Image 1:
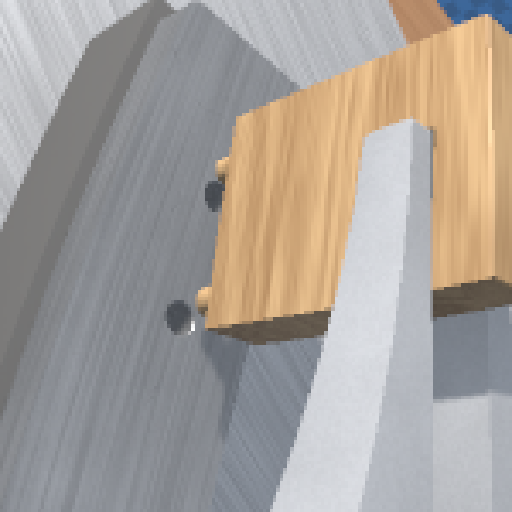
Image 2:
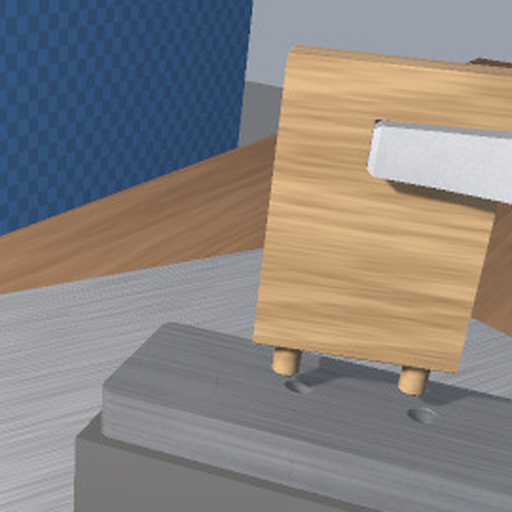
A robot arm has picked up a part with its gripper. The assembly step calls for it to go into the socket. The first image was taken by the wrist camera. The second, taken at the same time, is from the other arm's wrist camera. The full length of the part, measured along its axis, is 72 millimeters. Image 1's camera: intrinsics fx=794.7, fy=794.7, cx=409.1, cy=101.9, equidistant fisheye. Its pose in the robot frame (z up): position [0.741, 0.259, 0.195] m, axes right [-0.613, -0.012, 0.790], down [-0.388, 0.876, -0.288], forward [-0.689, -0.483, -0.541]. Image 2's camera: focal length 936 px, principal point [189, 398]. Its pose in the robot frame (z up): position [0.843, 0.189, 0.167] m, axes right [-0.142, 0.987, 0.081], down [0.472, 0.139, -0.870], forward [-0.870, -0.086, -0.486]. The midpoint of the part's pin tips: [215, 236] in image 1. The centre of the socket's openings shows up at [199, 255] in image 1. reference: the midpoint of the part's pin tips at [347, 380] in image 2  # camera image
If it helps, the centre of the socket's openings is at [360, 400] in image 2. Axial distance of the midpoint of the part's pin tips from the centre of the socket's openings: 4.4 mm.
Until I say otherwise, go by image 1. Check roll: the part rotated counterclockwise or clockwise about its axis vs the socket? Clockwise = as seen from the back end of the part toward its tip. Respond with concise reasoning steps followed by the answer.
Across its tip, its midline runs from [204, 317] to [227, 160]
Matched to the socket, that would run from [193, 312] to [237, 166]
So it's rolled about 9° counterclockwise
=> Counterclockwise

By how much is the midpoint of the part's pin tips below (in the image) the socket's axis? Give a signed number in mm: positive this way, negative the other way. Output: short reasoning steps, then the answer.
Tip at [215, 236], socket at [199, 255]
Gap along the axis ≈ 4.4 mm
Pushed straight in, it lands at [202, 239]
Its miss has a component of 13.9 px up in the image
Scale that way ≈ 4.67 px/mm
Offset = 13.9 / 4.67 = 3.0 mm
=> -3.0

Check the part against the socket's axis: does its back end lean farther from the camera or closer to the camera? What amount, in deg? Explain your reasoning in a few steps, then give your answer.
If it were straight, the part would be seen about 41° from end-on
It's seen about 41° from end-on
Its back end leans 41 - 41 = 0°
=> 0°
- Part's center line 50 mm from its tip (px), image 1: [402, 182]
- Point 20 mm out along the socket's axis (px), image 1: [261, 239]
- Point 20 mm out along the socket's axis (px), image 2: [375, 323]
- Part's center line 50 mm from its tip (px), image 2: [385, 170]
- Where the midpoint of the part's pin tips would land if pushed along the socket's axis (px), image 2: [344, 397]

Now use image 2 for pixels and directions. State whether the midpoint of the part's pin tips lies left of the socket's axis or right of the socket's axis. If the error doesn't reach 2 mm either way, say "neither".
Left
